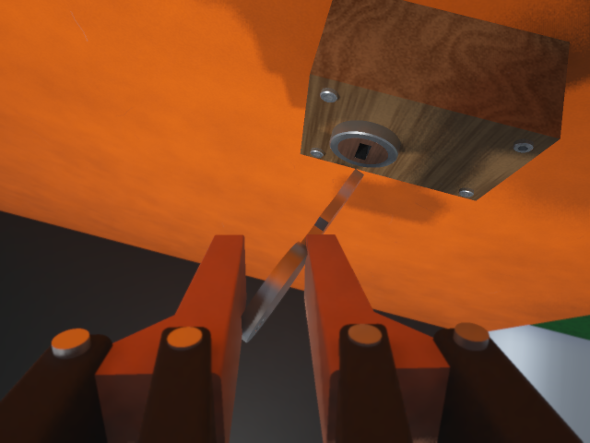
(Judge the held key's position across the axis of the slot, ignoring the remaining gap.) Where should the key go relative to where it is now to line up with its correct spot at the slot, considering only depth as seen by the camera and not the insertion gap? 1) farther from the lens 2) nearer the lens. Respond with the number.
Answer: 1
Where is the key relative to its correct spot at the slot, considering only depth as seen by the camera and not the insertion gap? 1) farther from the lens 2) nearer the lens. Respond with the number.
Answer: 2
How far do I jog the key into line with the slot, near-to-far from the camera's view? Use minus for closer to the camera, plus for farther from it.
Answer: +9 mm
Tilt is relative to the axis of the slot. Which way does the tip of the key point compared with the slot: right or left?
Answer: Right
